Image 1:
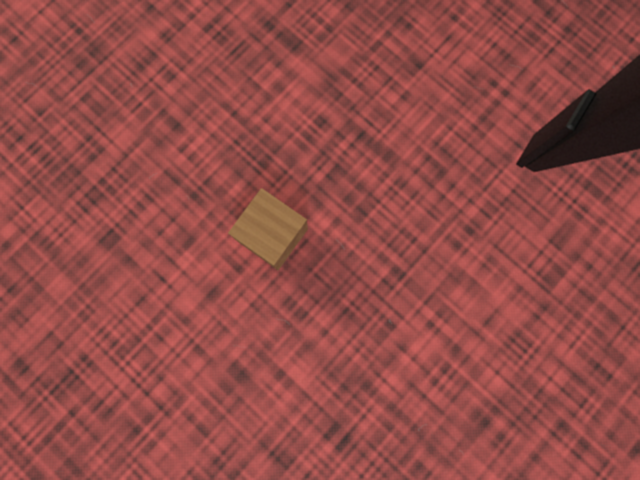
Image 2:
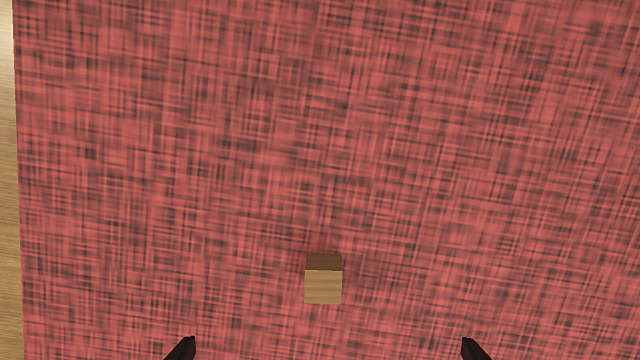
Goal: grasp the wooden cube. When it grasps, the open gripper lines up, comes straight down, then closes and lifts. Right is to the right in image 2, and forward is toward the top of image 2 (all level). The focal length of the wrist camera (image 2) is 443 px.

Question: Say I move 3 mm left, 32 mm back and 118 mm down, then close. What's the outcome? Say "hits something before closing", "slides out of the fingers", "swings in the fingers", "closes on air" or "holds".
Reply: holds

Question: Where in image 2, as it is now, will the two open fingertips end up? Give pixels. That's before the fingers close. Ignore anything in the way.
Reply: [244, 272] and [402, 273]
